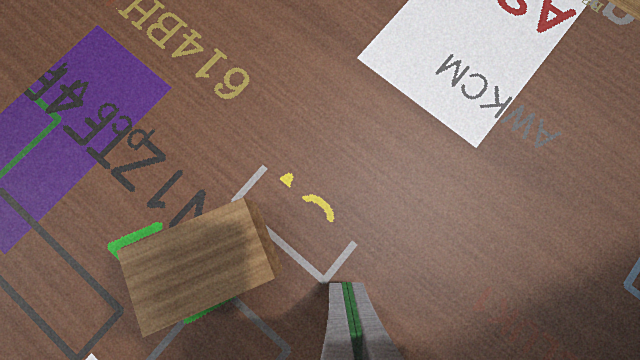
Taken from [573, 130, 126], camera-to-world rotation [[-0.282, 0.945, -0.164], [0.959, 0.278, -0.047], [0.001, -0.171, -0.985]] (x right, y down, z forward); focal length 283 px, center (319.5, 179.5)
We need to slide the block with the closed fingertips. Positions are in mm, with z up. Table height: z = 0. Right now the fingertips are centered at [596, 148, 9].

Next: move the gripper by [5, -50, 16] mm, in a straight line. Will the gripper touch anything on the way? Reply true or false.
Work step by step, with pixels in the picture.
Path of the gripper's tip: [346, 300] to [205, 282]
Height above the table: 9 mm to 25 mm
After 22 mm, a finger hits the block at [275, 276].
Answer: true

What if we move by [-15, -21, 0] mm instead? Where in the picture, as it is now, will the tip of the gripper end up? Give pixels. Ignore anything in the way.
[306, 247]
